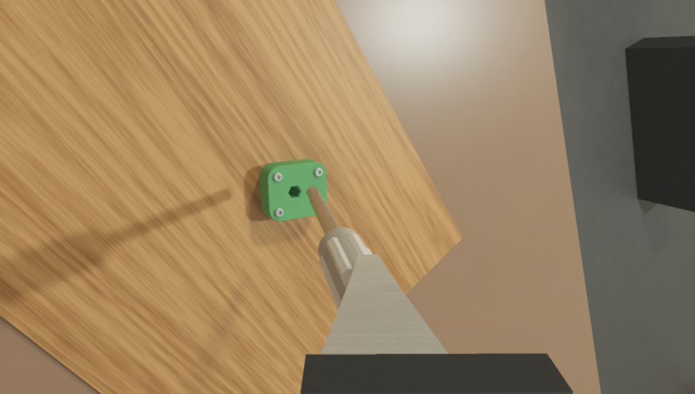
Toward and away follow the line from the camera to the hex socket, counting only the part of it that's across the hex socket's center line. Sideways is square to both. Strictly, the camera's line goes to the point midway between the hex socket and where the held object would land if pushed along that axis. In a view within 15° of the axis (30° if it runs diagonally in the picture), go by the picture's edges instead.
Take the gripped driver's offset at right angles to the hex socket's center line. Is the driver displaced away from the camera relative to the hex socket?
No
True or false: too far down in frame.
False
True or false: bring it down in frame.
True
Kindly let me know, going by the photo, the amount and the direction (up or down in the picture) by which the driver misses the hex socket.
Up, 4.5 mm
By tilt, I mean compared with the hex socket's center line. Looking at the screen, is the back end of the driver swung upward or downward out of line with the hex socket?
downward
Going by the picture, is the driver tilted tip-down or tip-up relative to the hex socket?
tip-up
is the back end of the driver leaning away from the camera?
no
